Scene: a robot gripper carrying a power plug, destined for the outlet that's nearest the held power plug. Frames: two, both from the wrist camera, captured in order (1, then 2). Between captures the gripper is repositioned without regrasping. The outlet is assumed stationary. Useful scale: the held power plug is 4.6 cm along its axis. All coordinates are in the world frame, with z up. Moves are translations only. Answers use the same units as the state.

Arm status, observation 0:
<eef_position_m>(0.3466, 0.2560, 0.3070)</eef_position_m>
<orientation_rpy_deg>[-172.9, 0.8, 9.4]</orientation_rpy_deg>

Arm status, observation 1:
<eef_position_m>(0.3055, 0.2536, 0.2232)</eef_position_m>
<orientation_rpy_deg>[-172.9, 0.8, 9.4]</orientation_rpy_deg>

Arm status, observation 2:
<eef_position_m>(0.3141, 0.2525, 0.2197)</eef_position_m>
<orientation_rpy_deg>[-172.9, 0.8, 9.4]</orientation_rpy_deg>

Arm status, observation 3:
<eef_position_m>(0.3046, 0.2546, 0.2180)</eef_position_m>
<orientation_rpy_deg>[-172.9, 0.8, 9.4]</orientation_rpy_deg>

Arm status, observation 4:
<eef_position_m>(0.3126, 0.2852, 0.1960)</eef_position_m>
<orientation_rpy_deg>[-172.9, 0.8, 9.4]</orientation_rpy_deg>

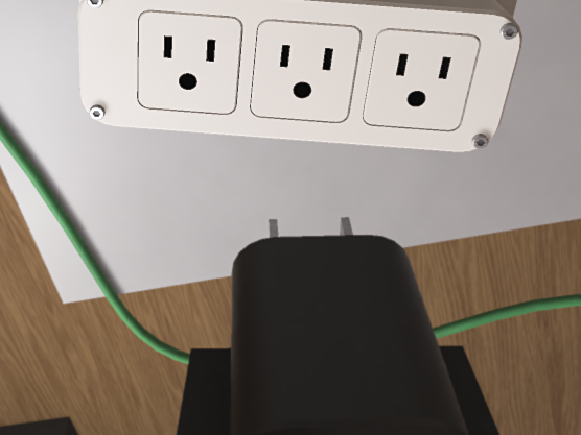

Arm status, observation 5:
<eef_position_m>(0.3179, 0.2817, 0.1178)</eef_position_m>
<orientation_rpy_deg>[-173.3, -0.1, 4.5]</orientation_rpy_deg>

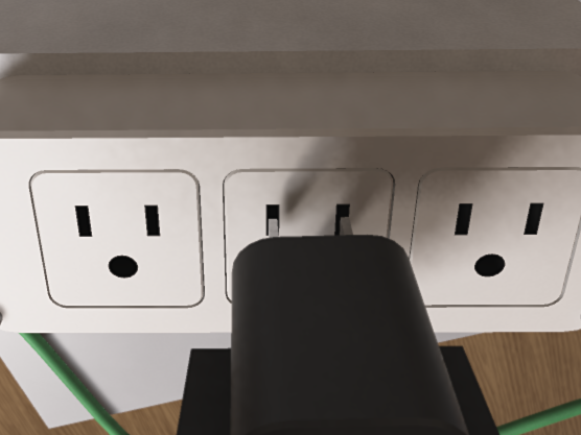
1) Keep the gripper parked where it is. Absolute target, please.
(0.3179, 0.2817, 0.1178)
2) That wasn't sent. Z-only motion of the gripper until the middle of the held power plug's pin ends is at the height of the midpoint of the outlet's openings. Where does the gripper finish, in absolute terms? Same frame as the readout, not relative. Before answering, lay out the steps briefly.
Now at (0.3179, 0.2817, 0.1178)
Move by (0.0000, 0.0000, -0.0028)
x: 0.3179 + 0.0000 = 0.3179
y: 0.2817 + 0.0000 = 0.2817
z: 0.1178 - 0.0028 = 0.1150
Answer: (0.3179, 0.2817, 0.1150)
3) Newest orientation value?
[-173.3, -0.1, 4.5]
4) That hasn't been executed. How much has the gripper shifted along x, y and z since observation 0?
(-0.0287, 0.0257, -0.1892)
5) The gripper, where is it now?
(0.3179, 0.2817, 0.1178)
